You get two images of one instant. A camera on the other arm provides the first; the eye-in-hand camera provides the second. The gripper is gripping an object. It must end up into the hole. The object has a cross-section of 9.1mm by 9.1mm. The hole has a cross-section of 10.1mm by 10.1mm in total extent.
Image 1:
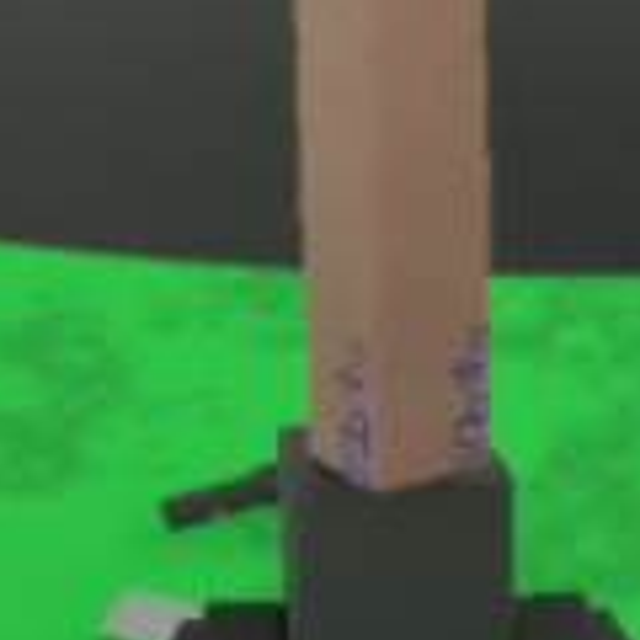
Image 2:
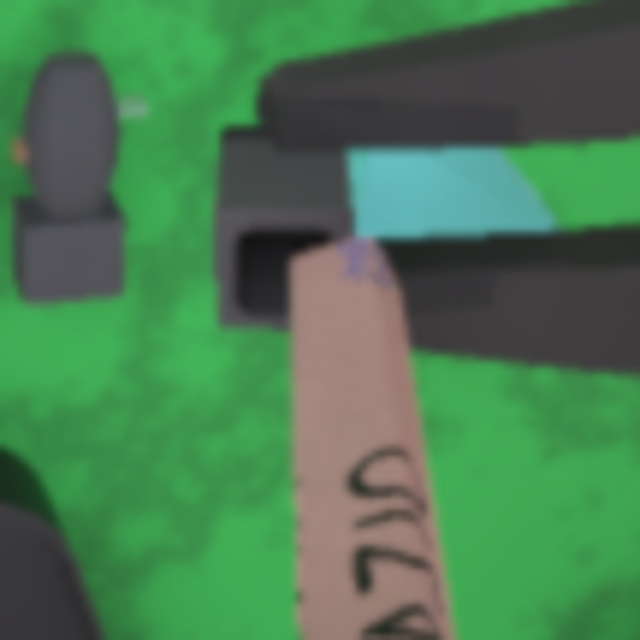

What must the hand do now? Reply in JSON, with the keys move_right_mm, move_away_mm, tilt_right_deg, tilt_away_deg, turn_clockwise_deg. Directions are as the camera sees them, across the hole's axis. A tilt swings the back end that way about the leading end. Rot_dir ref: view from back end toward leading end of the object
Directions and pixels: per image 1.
{"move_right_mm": -0.6, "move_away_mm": 5.8, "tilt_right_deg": 0, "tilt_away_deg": 0, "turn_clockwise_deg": 20}
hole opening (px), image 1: (390, 450)
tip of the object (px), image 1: (399, 461)
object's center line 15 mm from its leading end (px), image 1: (394, 241)
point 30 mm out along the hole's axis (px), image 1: (378, 19)
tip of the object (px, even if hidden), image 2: (344, 281)
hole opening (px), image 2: (284, 273)
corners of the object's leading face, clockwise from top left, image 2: (291, 261), (369, 235), (397, 300), (320, 326)
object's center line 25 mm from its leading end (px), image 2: (357, 413)
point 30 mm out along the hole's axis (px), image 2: (287, 433)
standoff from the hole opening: 1.4 mm
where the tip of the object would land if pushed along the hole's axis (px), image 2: (344, 274)
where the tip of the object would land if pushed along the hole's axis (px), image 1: (400, 481)
